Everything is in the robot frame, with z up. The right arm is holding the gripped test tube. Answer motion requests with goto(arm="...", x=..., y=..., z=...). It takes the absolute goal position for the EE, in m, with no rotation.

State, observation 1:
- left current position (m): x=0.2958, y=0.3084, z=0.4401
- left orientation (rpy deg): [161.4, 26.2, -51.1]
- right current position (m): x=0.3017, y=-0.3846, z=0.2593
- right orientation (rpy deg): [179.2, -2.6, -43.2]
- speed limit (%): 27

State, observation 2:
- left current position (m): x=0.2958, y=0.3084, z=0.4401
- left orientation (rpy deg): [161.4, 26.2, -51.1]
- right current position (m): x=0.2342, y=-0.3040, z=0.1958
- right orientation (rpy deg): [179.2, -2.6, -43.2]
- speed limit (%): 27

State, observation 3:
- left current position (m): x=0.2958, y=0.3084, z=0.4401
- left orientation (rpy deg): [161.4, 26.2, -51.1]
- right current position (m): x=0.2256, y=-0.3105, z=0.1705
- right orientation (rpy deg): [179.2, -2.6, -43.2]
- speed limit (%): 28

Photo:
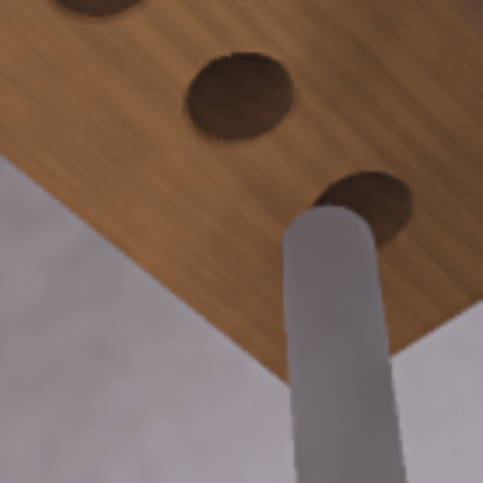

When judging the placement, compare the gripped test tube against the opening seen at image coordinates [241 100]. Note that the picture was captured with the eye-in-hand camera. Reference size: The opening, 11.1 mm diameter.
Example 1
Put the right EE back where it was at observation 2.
goto(arm="right", x=0.2342, y=-0.3040, z=0.1958)
